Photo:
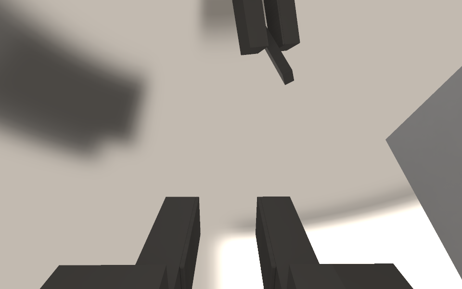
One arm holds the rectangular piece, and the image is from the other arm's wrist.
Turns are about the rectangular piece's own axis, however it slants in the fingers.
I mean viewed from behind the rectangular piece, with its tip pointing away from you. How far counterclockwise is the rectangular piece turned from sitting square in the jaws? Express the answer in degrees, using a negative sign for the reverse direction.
-29
